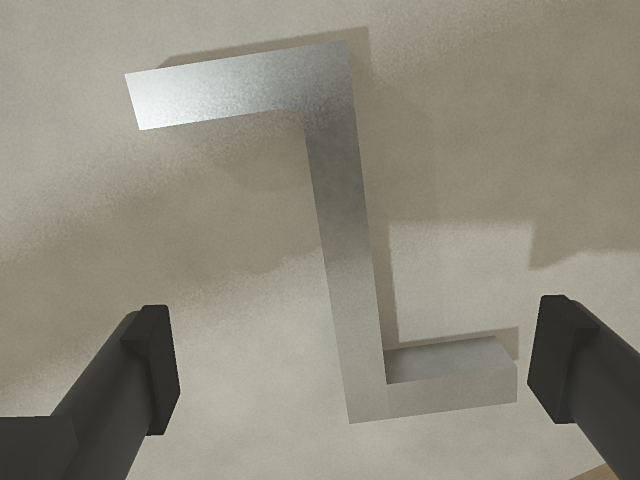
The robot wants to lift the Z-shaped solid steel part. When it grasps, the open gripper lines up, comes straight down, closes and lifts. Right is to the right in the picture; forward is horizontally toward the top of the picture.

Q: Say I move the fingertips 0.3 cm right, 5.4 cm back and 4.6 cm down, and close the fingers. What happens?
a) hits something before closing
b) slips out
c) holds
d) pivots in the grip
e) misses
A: a

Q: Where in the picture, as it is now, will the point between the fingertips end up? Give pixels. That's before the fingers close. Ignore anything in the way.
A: [348, 400]
